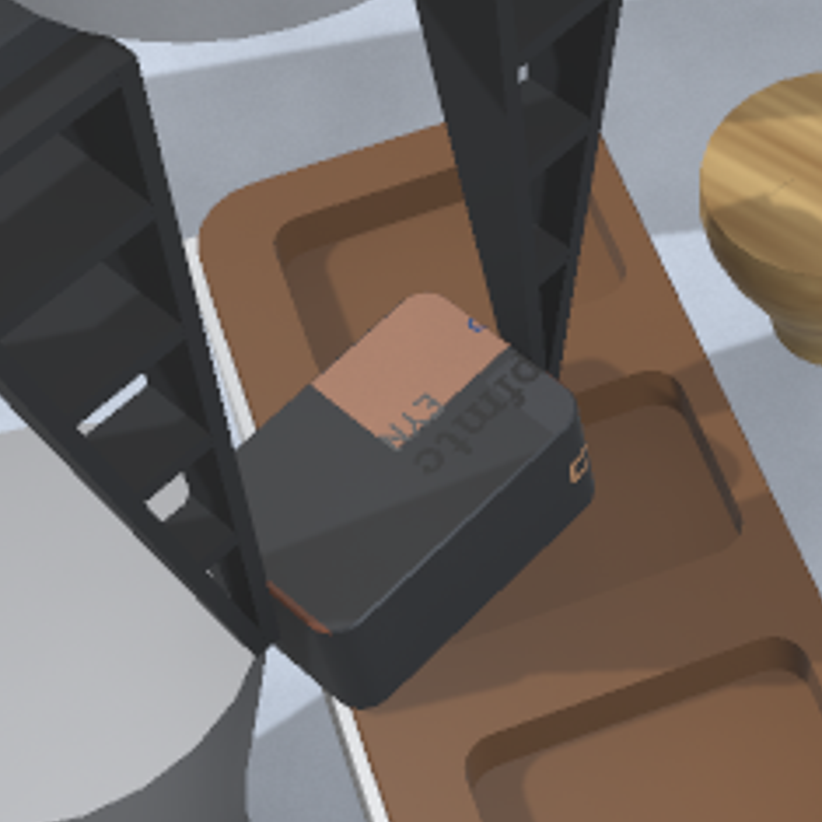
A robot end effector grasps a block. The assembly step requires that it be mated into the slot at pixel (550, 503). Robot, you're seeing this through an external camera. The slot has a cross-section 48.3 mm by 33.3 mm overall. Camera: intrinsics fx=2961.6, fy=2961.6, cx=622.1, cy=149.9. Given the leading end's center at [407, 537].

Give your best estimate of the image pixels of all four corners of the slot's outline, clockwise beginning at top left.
[353, 468], [670, 361], [753, 540], [421, 656]
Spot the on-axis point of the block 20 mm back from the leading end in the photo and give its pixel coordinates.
[382, 459]
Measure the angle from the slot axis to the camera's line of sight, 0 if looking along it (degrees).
34°
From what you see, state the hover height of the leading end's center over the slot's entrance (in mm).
3.2 mm
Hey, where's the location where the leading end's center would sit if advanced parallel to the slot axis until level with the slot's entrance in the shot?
[410, 549]
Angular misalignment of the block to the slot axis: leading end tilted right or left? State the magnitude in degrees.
right, 2°
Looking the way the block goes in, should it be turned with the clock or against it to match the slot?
With it
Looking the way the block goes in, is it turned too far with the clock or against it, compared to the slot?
Against it
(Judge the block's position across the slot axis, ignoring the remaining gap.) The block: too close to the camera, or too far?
Too close
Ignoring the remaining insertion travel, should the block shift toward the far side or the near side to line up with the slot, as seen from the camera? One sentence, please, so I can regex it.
It should shift toward the far side.
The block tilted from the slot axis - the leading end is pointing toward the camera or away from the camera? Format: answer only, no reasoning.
away
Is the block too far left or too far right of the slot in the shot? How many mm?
Left, 20.4 mm
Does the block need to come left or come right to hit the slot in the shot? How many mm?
Right, 20.4 mm
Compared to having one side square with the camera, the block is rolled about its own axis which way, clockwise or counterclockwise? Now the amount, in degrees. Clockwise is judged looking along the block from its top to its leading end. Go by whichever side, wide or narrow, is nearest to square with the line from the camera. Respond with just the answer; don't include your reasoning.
counterclockwise, 29°
